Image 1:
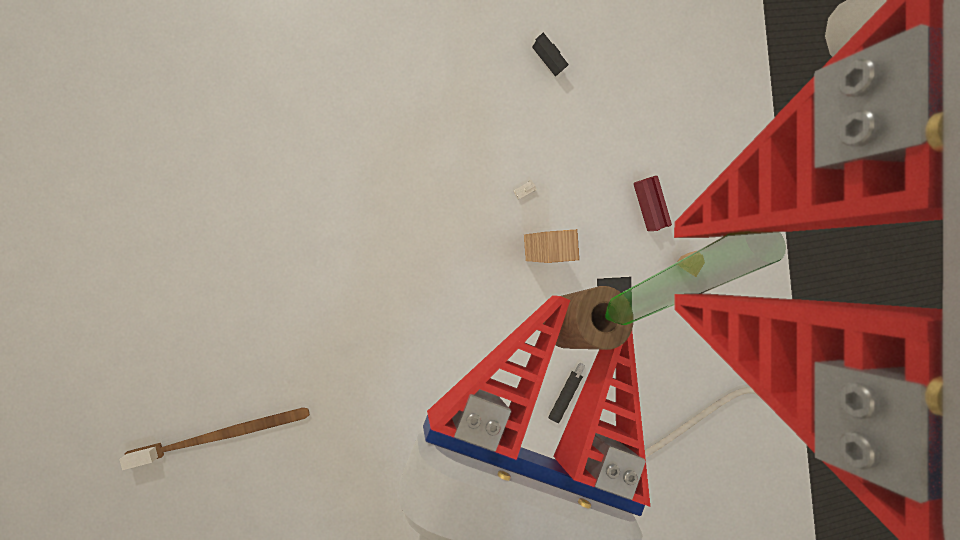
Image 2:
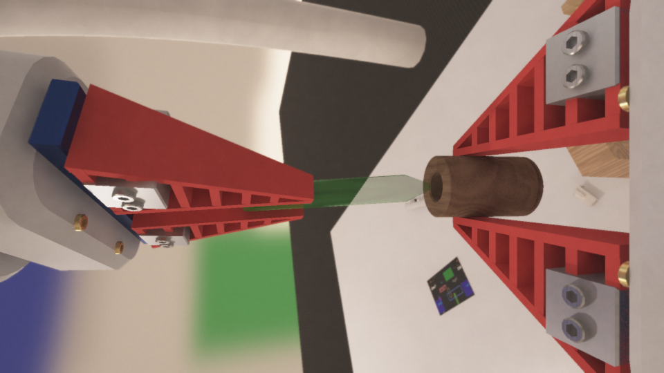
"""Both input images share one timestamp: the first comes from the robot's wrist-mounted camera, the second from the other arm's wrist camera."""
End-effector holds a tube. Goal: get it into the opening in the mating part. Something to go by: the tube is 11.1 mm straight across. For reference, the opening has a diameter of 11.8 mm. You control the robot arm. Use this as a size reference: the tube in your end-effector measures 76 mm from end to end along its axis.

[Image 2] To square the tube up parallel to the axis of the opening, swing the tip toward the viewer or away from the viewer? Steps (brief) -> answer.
Tip at [429, 186]
30 mm back along its center line: [355, 191]
If it were straight, that would be at [357, 186]
The difference has a component of 2.5 px away from the viewer
At about 0.49 px/mm, that's 2.5 / 0.49 = 5.1 mm
Its rear end leans asin(5.1 / 30) = 10° that way, so its tip points toward the viewer
Final answer: away
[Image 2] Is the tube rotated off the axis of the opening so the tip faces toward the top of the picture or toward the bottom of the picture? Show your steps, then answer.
Tip at [429, 186]
30 mm back along its center line: [355, 191]
If it were straight, that would be at [357, 186]
The difference has a component of 4.8 px toward the bottom of the picture
At about 2.48 px/mm, that's 4.8 / 2.48 = 1.9 mm
Its rear end leans asin(1.9 / 30) = 4° that way, so its tip points toward the top of the picture
Final answer: up
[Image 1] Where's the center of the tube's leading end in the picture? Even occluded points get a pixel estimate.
[608, 316]
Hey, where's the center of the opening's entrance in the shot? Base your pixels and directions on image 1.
[605, 317]
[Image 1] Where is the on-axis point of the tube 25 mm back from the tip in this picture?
[644, 299]
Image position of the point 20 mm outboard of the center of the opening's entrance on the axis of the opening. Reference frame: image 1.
[633, 314]
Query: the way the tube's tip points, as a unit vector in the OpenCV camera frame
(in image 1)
[-0.22, 0.33, 0.92]
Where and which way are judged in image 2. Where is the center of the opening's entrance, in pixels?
[435, 186]
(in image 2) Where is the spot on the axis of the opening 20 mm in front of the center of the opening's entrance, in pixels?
[387, 186]
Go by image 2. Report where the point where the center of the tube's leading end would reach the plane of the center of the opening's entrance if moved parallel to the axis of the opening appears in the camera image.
[435, 186]
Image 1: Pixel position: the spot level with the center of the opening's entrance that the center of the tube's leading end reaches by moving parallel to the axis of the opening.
[605, 317]
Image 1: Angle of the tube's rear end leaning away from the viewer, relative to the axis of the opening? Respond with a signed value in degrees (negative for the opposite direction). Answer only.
1
